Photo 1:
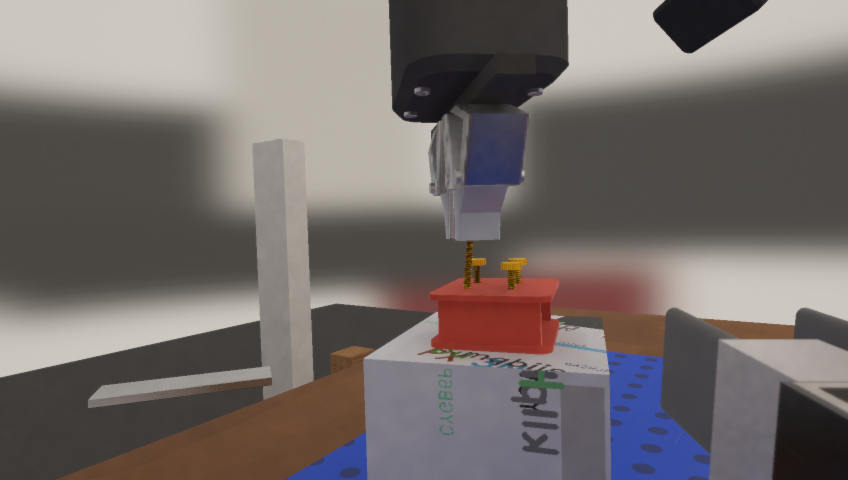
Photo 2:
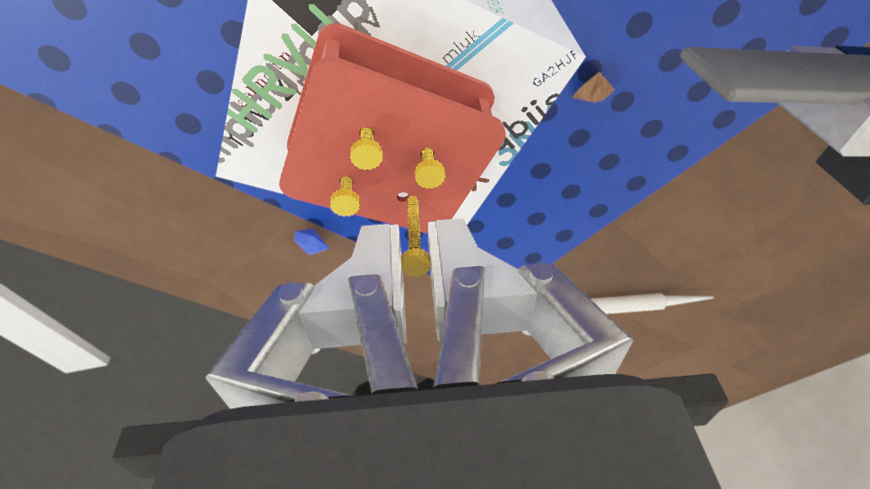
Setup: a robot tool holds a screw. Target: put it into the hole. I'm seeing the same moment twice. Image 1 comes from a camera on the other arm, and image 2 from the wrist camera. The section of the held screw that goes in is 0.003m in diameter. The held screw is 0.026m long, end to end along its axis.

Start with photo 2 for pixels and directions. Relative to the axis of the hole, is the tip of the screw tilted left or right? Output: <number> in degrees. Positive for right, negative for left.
1
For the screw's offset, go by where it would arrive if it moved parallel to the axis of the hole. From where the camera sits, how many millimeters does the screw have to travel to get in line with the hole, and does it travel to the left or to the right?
2.5 mm, to the left
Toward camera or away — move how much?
0.9 mm toward the camera.
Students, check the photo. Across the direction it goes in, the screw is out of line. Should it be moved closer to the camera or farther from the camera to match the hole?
Closer
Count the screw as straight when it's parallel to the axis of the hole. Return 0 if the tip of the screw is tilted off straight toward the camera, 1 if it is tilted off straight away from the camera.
1
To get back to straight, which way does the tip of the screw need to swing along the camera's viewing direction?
Toward the camera
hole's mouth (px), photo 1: x=467, y=288
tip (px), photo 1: x=466, y=288
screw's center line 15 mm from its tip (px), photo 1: x=469, y=246
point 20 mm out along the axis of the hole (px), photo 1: x=466, y=233
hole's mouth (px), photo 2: x=403, y=197
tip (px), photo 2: x=412, y=199
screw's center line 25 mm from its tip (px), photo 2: x=415, y=264
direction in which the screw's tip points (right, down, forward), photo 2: [-0.06, -0.67, 0.74]
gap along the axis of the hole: 0.3 mm
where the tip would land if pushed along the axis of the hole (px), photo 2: x=412, y=199
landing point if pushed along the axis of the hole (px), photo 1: x=466, y=289
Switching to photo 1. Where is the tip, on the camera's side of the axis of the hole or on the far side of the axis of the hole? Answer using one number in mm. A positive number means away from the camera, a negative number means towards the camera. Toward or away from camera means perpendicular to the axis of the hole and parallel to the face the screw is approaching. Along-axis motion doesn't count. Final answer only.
-2.7
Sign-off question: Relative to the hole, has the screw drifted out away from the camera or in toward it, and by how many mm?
In toward the camera, 2.7 mm
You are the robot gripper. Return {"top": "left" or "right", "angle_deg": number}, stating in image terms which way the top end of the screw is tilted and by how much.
{"top": "right", "angle_deg": 5}
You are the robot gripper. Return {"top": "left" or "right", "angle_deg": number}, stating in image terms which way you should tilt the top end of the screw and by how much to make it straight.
{"top": "left", "angle_deg": 5}
